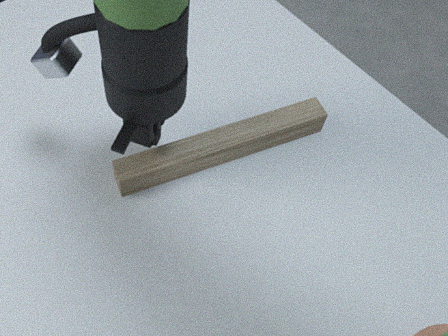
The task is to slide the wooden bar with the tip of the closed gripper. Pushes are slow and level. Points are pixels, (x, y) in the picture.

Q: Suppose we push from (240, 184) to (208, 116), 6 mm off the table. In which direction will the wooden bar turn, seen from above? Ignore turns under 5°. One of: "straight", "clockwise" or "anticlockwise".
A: anticlockwise
